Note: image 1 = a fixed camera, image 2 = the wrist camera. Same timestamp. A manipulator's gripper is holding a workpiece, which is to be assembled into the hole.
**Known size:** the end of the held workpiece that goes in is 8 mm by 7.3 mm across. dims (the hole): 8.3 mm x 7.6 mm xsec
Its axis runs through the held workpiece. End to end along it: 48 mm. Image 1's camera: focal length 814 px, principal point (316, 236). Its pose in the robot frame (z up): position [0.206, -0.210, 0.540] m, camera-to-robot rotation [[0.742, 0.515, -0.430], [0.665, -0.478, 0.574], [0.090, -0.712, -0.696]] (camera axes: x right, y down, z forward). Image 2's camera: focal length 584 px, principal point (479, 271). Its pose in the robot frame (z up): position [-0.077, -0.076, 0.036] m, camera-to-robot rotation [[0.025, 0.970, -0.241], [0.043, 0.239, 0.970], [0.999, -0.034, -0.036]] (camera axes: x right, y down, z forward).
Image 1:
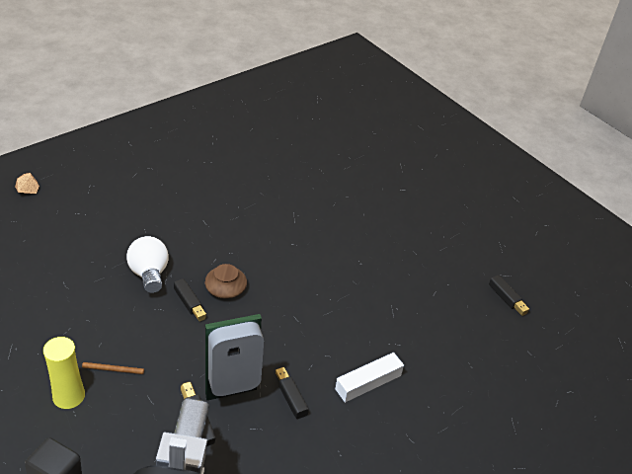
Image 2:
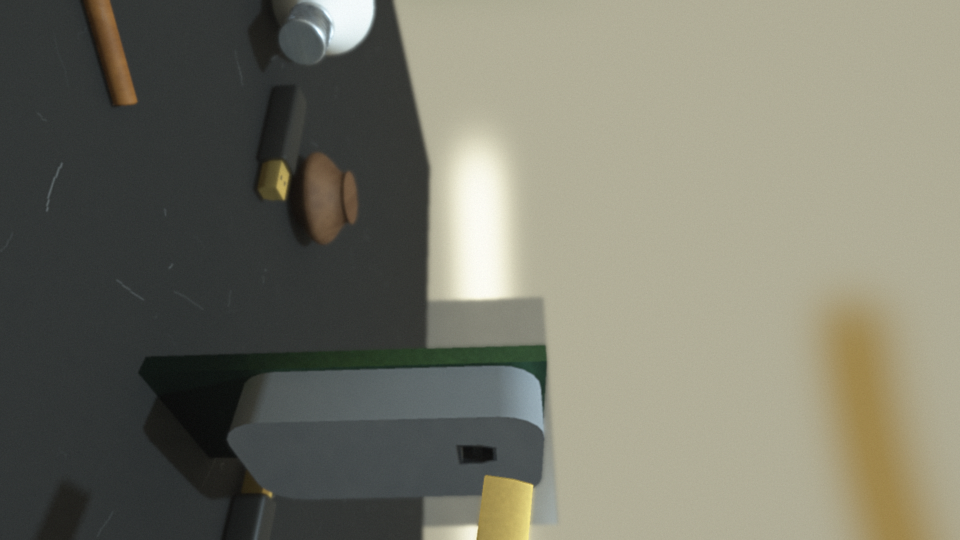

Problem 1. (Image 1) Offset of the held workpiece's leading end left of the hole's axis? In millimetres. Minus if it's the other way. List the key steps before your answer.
Tip at (185, 385), hole at (233, 351)
Gap along the axis ≈ 26.6 mm
Pushed straight in, it lands at (178, 356)
Its miss has a component of 54.7 px left
Scale that way ≈ 1.32 px/mm
Offset = 54.7 / 1.32 = 41.4 mm
Answer: 41.4
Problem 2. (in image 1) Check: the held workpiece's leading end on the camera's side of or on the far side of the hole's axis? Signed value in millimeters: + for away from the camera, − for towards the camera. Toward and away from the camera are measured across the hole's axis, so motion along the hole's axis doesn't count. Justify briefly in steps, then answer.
Image 1: tip at (185, 385), hole at (233, 351)
Image 2: tip at (508, 485), hole at (477, 454)
Let g be the gap along the axis, d the offset away from image 1's camera, and s the offset to the right in image 1
s ≈ -41.4 mm
In image 1 it looks 12.4 mm out along the axis: 0.81 g + 0.58 d + 0.02 s = 12.4
In image 2 it looks 4.7 mm across the axis (right is positive): -0.98 d + 0.22 s = 4.7
Solving: g = 26.4 mm, d = -14.1 mm
Answer: -14.1
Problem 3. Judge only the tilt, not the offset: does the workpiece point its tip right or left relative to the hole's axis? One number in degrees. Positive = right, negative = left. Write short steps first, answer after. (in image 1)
Tip at (185, 385)
30 mm back along its center line: (199, 420)
If it were straight, that would be at (194, 419)
The difference has a component of 3.8 px right
At about 1.43 px/mm, that's 3.8 / 1.43 = 2.7 mm
Its rear end leans asin(2.7 / 30) = 5° that way, so its tip points left
Answer: -5
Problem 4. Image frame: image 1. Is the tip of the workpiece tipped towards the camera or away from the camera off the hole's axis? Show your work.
Tip at (185, 385)
30 mm back along its center line: (199, 420)
If it were straight, that would be at (194, 419)
The difference has a component of 3.7 px away from the camera
At about 0.76 px/mm, that's 3.7 / 0.76 = 4.9 mm
Its rear end leans asin(4.9 / 30) = 9° that way, so its tip points towards the camera
Answer: towards
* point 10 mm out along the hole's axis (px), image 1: (237, 361)
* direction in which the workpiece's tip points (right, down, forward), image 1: [-0.40, -0.76, 0.51]
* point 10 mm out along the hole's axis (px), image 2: (477, 495)
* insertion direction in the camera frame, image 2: [0.00, -0.72, 0.69]
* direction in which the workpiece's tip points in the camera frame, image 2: [0.14, -0.79, 0.59]
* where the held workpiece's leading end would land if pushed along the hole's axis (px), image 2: (503, 345)
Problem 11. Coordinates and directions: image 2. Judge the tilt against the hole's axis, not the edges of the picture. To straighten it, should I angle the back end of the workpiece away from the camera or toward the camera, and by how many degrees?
Toward the camera, 7 degrees
